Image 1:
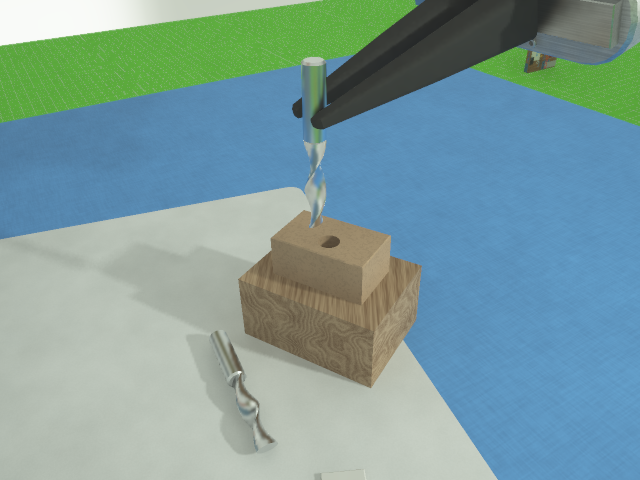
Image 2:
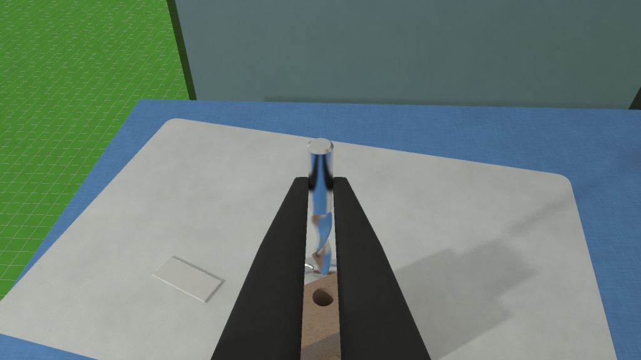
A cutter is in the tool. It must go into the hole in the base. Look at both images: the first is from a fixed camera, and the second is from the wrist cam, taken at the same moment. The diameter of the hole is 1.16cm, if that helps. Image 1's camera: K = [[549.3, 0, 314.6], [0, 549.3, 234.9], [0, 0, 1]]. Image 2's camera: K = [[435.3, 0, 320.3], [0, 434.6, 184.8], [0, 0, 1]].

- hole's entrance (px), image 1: [328, 241]
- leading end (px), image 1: [316, 223]
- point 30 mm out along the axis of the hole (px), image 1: [328, 190]
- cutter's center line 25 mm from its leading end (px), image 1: [315, 178]
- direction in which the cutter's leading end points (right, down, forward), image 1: [0.02, 0.83, 0.55]
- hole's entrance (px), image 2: [323, 296]
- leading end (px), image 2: [321, 267]
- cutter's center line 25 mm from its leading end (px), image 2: [321, 235]
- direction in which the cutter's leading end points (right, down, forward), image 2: [0.01, 0.74, 0.67]
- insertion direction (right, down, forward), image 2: [0.00, 0.74, 0.67]
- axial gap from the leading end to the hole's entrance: 14.6 mm
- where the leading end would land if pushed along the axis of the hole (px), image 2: [321, 284]
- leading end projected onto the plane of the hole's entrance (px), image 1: [316, 247]

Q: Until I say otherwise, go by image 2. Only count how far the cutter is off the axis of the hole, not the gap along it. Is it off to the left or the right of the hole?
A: left

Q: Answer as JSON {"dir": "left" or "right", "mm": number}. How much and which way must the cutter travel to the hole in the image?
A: {"dir": "right", "mm": 0.8}

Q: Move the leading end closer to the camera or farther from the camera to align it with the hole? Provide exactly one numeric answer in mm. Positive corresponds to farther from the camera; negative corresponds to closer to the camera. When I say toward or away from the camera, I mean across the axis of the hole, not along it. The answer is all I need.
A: -8.0

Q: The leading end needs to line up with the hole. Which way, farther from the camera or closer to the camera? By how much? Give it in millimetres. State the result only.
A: 8.0 mm closer

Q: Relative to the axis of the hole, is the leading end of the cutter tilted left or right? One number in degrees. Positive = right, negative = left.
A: 0
